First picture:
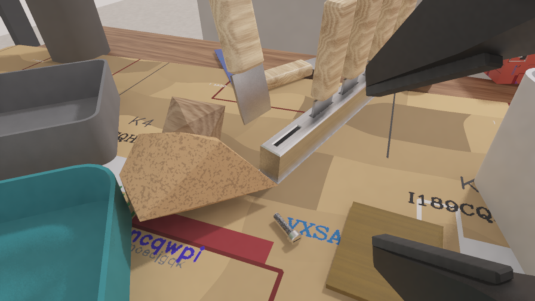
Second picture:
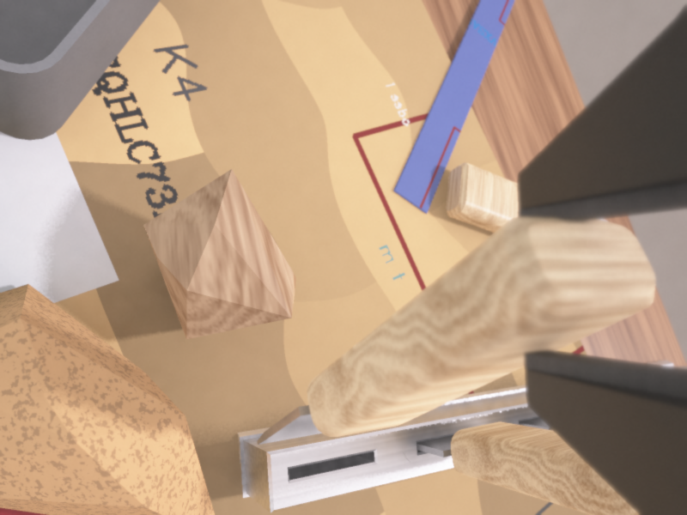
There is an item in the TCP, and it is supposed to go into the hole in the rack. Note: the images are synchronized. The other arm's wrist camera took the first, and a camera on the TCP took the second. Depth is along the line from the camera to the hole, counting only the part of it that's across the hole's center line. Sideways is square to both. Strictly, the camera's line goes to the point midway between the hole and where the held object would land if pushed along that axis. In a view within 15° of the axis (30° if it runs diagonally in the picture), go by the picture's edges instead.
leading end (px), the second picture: (304, 434)
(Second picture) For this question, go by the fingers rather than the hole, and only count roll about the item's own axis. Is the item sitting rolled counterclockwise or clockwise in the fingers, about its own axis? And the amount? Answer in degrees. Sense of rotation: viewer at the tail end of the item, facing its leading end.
1° clockwise
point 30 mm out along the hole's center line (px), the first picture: (291, 97)
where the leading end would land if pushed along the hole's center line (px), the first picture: (257, 137)
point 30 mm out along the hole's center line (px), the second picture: (386, 488)
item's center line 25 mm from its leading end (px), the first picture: (249, 78)
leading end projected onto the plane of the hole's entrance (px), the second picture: (281, 426)
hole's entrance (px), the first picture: (287, 135)
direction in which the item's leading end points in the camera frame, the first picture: [0.20, 0.87, 0.45]
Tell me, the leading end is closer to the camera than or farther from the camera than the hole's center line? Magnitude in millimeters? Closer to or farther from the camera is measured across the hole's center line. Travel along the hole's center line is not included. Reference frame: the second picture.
20 mm closer
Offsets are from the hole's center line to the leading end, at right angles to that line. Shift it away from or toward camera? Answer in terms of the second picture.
Away
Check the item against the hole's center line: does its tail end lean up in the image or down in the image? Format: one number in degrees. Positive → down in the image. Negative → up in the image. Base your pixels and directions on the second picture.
-18
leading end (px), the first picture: (258, 116)
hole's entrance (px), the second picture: (334, 465)
